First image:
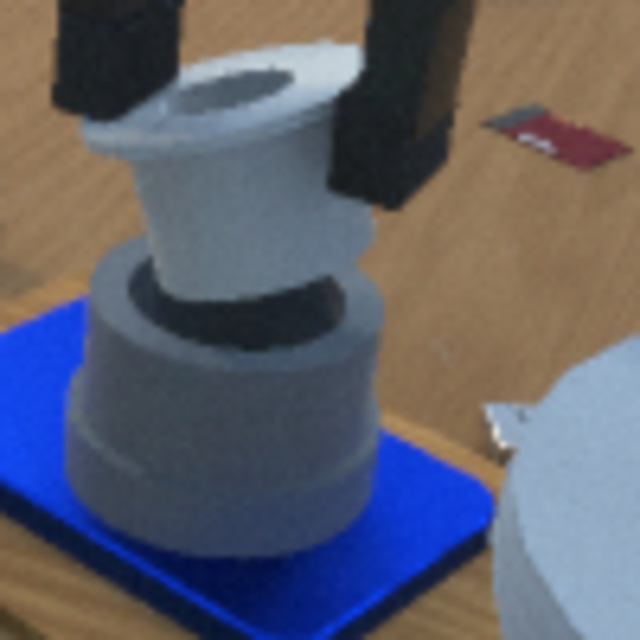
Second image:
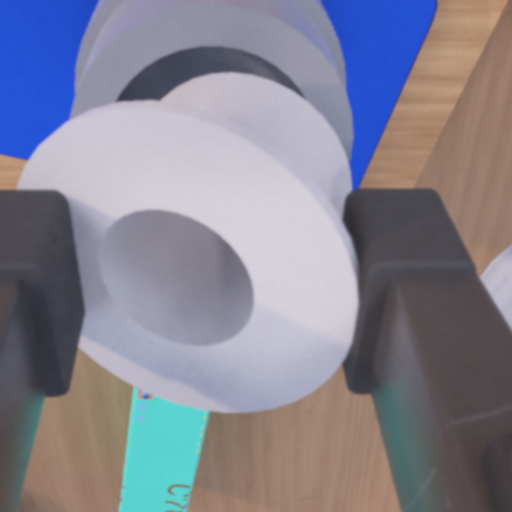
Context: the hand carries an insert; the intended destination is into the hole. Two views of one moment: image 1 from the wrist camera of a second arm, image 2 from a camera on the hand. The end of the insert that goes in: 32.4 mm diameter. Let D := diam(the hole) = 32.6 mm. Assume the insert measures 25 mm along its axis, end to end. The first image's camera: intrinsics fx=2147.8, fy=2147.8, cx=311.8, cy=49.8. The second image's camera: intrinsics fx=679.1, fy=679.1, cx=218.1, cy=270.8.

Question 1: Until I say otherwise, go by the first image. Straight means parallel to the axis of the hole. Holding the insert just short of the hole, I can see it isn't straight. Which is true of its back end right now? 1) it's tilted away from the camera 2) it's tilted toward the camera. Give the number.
1
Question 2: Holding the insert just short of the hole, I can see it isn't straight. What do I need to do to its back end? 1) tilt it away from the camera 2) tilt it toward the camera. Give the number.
2
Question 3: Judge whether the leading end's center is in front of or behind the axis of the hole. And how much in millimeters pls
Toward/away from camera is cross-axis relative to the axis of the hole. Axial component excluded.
2.4 mm in front
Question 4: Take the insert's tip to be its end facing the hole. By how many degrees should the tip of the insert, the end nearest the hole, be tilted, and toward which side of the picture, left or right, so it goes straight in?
19° to the left
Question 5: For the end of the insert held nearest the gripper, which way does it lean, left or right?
left
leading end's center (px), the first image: (267, 255)
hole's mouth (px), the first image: (237, 293)
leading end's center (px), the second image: (241, 180)
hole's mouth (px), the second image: (211, 149)
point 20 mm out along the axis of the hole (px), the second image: (212, 221)
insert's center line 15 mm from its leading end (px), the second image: (205, 235)
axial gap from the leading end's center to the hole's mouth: 8.1 mm
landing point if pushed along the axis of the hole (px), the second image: (239, 154)
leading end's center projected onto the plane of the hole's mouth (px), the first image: (261, 304)
